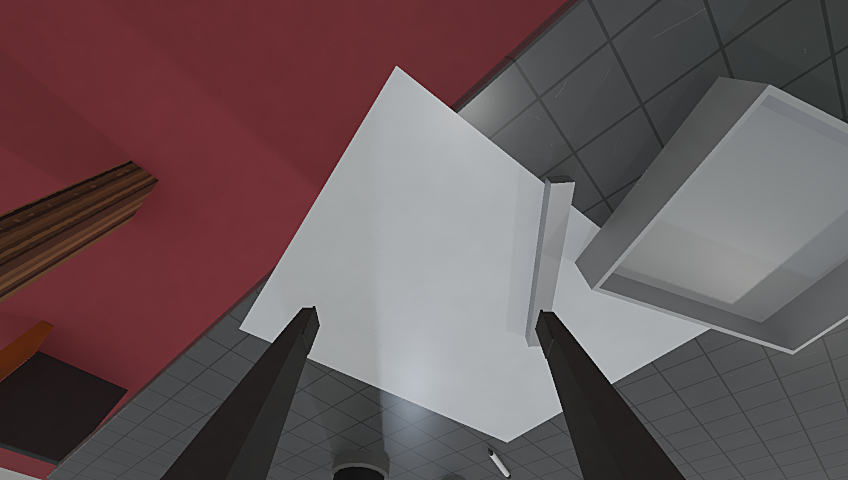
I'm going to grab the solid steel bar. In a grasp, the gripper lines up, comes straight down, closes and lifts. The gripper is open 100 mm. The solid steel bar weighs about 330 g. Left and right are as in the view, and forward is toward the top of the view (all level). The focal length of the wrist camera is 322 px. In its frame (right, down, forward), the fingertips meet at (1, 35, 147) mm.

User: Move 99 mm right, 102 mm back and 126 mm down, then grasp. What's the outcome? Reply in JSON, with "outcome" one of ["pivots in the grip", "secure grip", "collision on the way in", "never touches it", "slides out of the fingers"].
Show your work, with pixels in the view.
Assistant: Open fingertips: (479, 295) and (585, 297)
Their height above the table: 7 mm
Way in: clear.
The fingers overlap it by 7 mm from their tips.
Width at the pads: 16 mm
Once gripped, the pads press on it head-on.
Weight: about 330 g
Center of mass: (545, 273), 28 mm horizontally from the middle of where it's gripped
The pads can hold that.
Answer: {"outcome": "secure grip"}

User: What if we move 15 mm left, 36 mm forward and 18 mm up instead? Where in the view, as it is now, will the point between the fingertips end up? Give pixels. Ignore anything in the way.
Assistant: (384, 281)

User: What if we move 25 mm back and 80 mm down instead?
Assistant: (428, 259)

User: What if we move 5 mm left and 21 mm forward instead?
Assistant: (415, 282)

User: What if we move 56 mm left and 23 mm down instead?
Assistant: (320, 283)

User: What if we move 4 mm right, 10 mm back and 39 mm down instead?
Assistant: (434, 279)

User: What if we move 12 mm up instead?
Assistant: (426, 338)

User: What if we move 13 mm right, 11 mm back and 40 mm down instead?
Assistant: (449, 280)

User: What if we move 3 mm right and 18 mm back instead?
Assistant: (432, 343)
